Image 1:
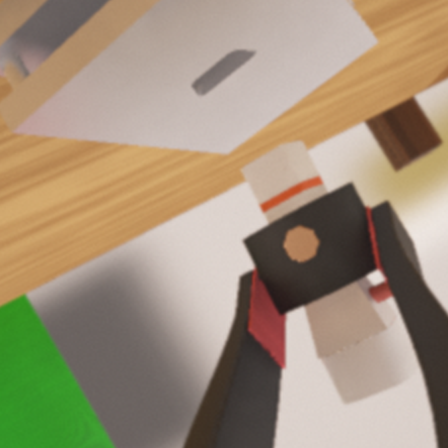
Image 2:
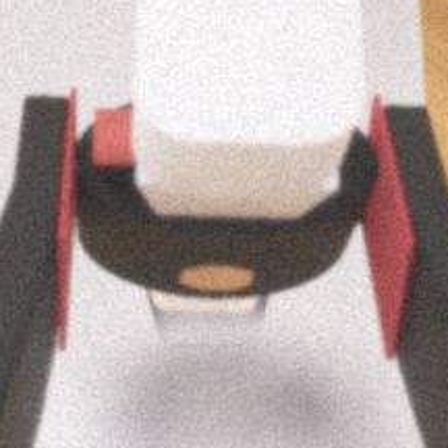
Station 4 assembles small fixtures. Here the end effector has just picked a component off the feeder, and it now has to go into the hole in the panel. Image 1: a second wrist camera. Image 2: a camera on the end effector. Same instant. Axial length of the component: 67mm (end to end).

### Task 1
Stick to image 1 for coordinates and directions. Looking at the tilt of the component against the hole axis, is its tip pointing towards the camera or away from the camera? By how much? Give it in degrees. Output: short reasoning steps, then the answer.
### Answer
If it were straight, the component would be seen about 78° from end-on
It's seen about 81° from end-on
Its rear end leans 81 - 78 = 3° away from the camera, so its tip points towards the camera
Final answer: Towards, 3°

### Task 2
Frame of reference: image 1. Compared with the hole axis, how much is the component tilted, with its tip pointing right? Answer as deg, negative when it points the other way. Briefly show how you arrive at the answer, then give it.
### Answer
Tip at (267, 156)
50 mm back along its center line: (352, 324)
If it were straight, that would be at (367, 318)
The difference has a component of 15.7 px left
At about 3.81 px/mm, that's 15.7 / 3.81 = 4.1 mm
Its rear end leans asin(4.1 / 50) = 5° that way, so its tip points right
Final answer: 5

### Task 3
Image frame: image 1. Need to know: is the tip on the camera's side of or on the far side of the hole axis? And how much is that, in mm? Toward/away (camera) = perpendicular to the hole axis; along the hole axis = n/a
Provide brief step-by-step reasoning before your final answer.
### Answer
Image 1: tip at (267, 156), hole at (220, 71)
Image 2: tip at (203, 273), hole at (208, 299)
Let g be the gap along the axis, d the offset away from image 1's camera, and s the offset to the right in image 1
s ≈ -1.3 mm
In image 1 it looks 24.6 mm out along the axis: 0.94 g + 0.35 d = 24.6
In image 2 it looks 3.5 mm out along the axis: 0.28 g + 0.9 d + 0.33 s = 3.5
Solving: g = 27.8 mm, d = -4.3 mm
Final answer: Camera's side, 4.3 mm

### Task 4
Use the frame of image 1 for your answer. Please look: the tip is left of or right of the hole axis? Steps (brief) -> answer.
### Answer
Tip at (267, 156), hole at (220, 71)
Gap along the axis ≈ 27.8 mm
Pushed straight in, it lands at (214, 69)
Its miss has a component of 4.6 px left
Scale that way ≈ 3.7 px/mm
Offset = 4.6 / 3.7 = 1.2 mm
Final answer: Left

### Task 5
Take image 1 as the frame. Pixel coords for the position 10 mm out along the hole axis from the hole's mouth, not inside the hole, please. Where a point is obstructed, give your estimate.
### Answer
(239, 101)

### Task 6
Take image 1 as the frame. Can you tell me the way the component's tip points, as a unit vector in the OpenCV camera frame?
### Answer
[-0.45, -0.89, 0.00]

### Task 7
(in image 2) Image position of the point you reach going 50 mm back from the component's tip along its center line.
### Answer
(234, 120)

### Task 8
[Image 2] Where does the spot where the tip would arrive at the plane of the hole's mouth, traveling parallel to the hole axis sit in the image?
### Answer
(209, 327)
